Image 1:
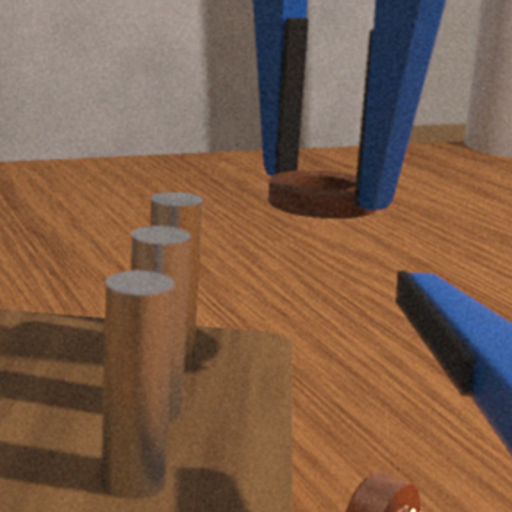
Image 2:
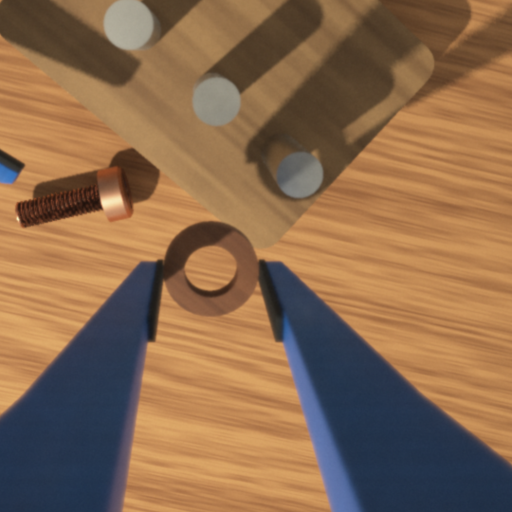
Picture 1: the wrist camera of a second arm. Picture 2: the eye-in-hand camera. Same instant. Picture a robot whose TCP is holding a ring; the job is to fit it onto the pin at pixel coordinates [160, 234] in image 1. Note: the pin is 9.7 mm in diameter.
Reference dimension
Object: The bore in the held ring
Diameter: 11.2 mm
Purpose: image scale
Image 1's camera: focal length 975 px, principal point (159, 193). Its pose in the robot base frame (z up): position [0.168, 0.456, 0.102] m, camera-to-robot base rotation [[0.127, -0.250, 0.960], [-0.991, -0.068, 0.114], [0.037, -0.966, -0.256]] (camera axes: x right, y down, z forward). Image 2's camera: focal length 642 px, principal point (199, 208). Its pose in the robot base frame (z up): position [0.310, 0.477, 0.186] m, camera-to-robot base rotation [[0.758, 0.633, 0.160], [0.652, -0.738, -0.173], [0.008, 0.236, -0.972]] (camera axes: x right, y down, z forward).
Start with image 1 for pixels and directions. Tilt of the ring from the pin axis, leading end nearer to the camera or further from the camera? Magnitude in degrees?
1° nearer
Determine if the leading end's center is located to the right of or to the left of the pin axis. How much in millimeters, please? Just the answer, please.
27.3 mm right
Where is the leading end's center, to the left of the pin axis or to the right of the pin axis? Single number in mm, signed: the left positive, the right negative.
-27.3
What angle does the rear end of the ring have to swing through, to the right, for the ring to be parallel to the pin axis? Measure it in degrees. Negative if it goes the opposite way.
1
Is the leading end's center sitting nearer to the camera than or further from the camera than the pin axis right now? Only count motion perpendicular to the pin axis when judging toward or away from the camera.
Further
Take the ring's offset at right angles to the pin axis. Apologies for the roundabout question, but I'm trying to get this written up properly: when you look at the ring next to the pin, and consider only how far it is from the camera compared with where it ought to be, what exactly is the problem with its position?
It's too far from the camera
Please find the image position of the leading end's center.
(322, 204)
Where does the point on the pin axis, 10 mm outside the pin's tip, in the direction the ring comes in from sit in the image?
(163, 175)
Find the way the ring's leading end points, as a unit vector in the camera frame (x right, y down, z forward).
[-0.02, 0.97, 0.24]
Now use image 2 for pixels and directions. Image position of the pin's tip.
(216, 101)
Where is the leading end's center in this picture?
(210, 265)
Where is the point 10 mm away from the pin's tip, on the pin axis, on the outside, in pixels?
(218, 105)
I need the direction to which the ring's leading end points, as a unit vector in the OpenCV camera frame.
[-0.03, -0.23, 0.97]
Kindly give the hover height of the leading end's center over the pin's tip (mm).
1.2
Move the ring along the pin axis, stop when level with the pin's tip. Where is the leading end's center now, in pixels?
(210, 263)
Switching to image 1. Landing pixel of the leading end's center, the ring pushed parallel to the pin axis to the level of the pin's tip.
(322, 211)
